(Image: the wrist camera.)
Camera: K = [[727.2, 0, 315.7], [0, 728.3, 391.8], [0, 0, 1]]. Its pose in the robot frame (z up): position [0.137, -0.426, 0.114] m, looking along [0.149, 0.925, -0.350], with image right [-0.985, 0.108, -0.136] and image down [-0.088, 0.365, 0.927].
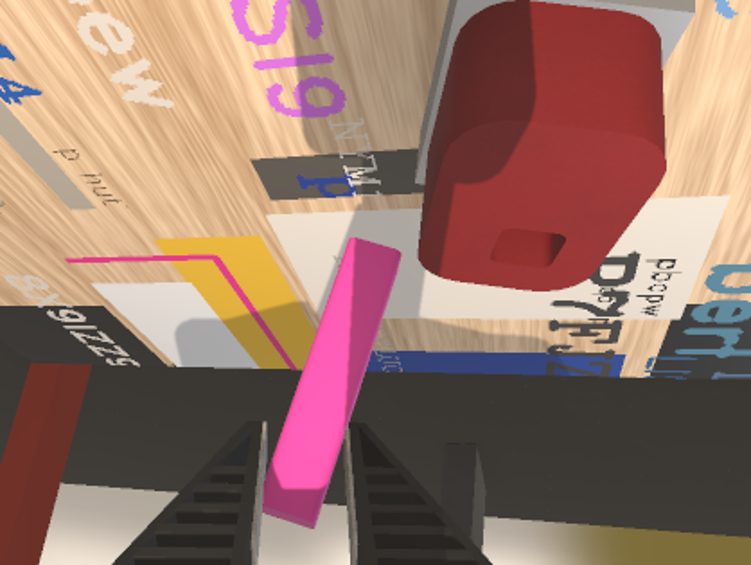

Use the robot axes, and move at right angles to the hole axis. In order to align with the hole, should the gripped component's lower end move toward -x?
yes
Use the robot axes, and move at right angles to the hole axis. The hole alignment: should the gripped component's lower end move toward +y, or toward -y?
-y
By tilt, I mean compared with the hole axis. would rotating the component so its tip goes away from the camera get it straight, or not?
yes
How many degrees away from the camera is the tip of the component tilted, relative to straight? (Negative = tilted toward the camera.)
-2°
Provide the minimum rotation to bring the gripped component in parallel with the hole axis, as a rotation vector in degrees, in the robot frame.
[2, -11, 0]
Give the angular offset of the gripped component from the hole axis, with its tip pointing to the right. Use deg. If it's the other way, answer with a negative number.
11
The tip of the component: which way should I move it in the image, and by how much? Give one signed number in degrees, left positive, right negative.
11°
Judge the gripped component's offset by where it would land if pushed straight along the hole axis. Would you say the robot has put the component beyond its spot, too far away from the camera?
Yes
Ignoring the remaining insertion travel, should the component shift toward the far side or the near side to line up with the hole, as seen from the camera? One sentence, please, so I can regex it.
It should shift toward the near side.
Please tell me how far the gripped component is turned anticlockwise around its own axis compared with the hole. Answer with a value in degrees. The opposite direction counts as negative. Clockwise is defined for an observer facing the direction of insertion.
0
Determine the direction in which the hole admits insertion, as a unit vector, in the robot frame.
[0.00, 0.00, -1.00]
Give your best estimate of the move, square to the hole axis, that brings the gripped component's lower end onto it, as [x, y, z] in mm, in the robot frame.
[-33.5, -4.3, 0.0]
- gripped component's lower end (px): (373, 256)
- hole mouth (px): (526, 248)
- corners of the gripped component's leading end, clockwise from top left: (349, 235), (402, 251), (396, 276), (346, 261)
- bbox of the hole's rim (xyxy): [487, 226, 569, 269]
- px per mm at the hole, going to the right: 4.7
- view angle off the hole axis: 57°
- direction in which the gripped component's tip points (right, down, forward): [0.31, -0.91, 0.28]
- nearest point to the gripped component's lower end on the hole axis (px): (526, 254)
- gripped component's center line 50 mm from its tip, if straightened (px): (347, 466)
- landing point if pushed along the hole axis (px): (374, 250)
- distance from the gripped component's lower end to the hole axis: 34 mm
